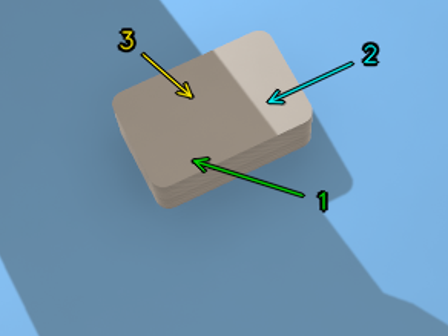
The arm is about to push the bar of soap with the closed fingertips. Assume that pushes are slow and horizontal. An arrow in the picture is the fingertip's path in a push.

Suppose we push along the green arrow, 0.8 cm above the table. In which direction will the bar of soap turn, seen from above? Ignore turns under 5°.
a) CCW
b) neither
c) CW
c
